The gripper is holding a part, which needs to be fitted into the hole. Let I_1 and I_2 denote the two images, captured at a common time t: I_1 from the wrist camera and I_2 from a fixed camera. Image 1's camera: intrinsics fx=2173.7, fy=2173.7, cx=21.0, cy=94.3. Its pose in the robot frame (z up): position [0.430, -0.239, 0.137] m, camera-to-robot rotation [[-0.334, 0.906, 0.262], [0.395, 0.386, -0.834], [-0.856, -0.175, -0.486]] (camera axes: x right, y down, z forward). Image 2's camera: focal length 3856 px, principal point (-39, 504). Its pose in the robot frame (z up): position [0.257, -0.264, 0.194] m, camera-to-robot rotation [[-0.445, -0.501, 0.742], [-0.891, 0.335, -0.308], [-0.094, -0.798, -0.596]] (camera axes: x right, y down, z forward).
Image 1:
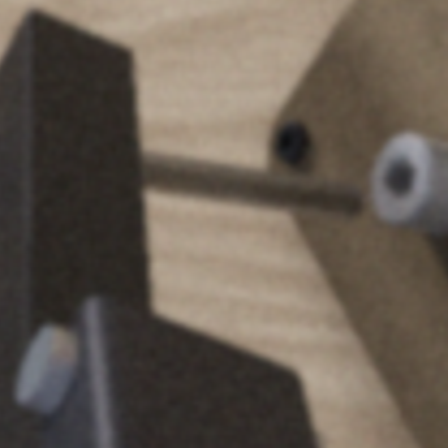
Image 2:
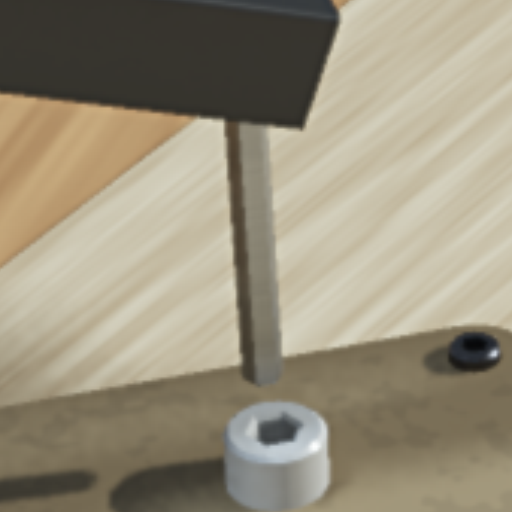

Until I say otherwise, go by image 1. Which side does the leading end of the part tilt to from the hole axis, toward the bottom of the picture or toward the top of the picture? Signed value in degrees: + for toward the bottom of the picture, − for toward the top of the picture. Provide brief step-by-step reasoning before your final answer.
Leading end at (355, 203)
20 mm back along its center line: (165, 174)
If it were straight, that would be at (169, 167)
The difference has a component of 7.0 px toward the bottom of the picture
At about 11.88 px/mm, that's 7.0 / 11.88 = 0.6 mm
Its rear end leans asin(0.6 / 20) = 2° that way, so its leading end points toward the top of the picture
Answer: -2
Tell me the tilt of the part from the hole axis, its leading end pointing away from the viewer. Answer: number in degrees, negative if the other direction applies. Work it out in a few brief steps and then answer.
If it were straight, the part would be seen about 52° from end-on
It's seen about 53° from end-on
Its rear end leans 53 - 52 = 1° away from the viewer, so its leading end points toward the viewer
Answer: -1
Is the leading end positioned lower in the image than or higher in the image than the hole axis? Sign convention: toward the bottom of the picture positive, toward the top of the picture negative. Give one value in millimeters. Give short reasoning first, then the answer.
Leading end at (355, 203), hole at (399, 179)
Gap along the axis ≈ 2.7 mm
Pushed straight in, it lands at (379, 208)
Its miss has a component of 32.0 px toward the bottom of the picture
Scale that way ≈ 11.26 px/mm
Offset = 32.0 / 11.26 = 2.8 mm
Answer: 2.8
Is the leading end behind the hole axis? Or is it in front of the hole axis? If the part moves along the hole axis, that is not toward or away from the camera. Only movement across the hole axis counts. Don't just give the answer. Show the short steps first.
Image 1: leading end at (355, 203), hole at (399, 179)
Image 2: leading end at (262, 376), hole at (274, 428)
Let g be the gap along the axis, d the offset away from image 1's camera, and s the offset downward in image 1
s ≈ 2.8 mm
In image 1 it looks 3.3 mm out along the axis: 0.78 g + 0.63 d - 0.01 s = 3.3
In image 2 it looks -0.7 mm across the axis (right is positive): 0.69 d - 0.73 s = -0.7
Solving: g = 2.7 mm, d = 1.9 mm
Answer: behind
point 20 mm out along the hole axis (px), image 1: (215, 142)
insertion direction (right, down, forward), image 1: [0.86, 0.17, 0.49]
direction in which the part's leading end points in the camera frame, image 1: [0.87, 0.15, 0.47]
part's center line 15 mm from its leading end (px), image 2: (252, 214)
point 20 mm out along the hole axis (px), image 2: (262, 215)
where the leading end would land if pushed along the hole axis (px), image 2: (264, 404)
